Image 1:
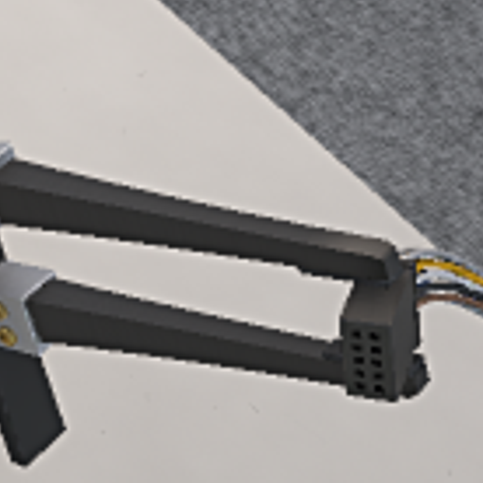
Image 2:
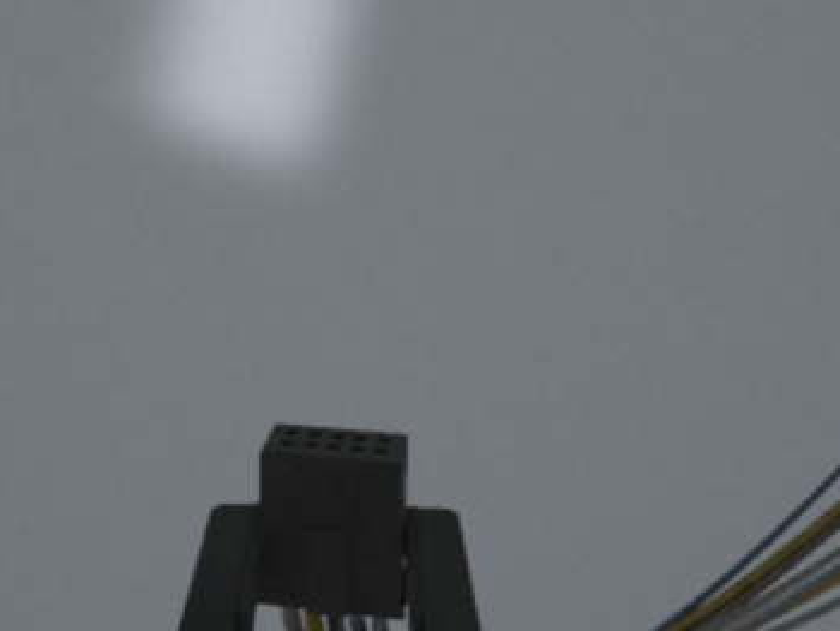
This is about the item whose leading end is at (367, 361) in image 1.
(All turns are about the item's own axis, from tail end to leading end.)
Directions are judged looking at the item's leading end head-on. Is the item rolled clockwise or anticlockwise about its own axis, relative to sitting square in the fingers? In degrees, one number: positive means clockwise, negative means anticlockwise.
7.5

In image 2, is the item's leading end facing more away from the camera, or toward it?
toward

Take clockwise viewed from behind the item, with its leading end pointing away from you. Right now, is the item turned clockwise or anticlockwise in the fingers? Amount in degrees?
anticlockwise, 7.5°

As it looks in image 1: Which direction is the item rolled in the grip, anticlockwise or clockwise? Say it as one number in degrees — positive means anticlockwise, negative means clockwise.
-7.5

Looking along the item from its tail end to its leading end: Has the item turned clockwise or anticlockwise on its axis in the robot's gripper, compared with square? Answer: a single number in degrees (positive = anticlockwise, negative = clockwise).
7.5
